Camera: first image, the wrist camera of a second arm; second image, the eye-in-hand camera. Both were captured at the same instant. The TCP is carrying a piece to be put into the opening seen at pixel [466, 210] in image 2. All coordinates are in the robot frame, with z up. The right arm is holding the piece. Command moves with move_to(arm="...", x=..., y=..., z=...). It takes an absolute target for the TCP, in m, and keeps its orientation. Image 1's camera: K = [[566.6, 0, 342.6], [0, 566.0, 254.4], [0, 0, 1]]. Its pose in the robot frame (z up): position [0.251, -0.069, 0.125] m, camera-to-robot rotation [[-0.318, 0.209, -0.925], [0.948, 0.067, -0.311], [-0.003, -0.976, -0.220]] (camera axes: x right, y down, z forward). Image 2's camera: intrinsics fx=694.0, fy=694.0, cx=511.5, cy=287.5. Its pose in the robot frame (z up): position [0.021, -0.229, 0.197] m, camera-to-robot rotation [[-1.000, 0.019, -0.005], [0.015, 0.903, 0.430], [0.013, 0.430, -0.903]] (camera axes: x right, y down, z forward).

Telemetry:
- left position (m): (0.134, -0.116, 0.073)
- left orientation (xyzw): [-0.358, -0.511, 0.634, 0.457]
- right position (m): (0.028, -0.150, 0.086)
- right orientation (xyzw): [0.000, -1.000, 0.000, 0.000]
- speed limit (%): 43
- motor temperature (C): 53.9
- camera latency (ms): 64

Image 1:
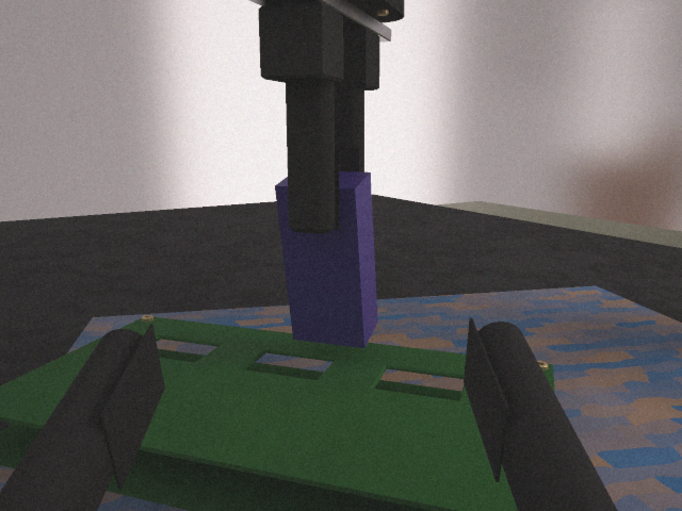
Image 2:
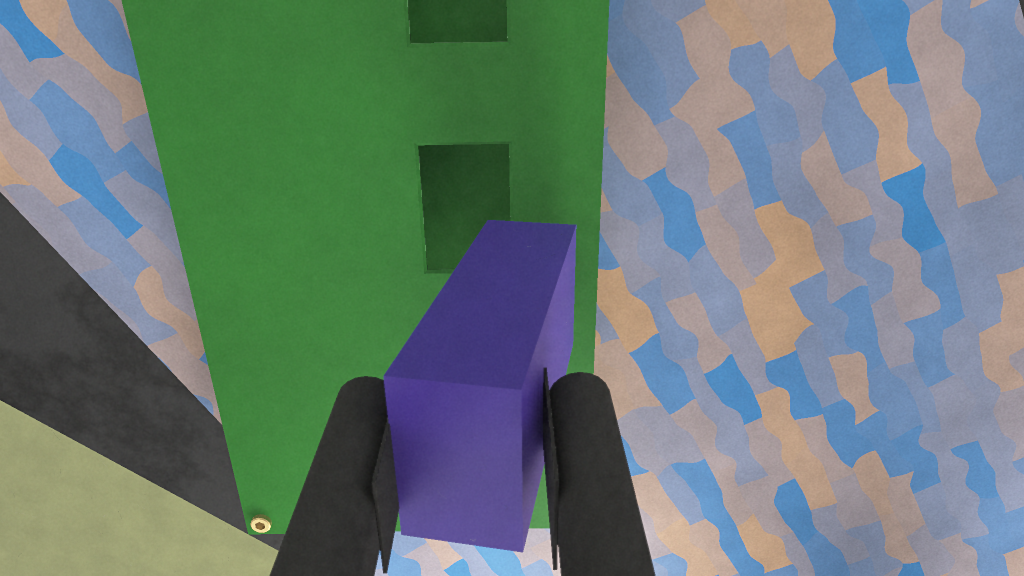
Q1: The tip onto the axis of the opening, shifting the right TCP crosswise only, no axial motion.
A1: move_to(arm="right", x=0.045, y=-0.166, z=0.086)

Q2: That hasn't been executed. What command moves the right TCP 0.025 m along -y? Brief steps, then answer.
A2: Now at (0.028, -0.150, 0.086)
Move by (0.000, -0.025, 0.000)
x: 0.028 + 0.000 = 0.028
y: -0.150 - 0.025 = -0.175
z: 0.086 + 0.000 = 0.086
=> move_to(arm="right", x=0.028, y=-0.175, z=0.086)

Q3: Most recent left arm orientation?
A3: [-0.358, -0.511, 0.634, 0.457]
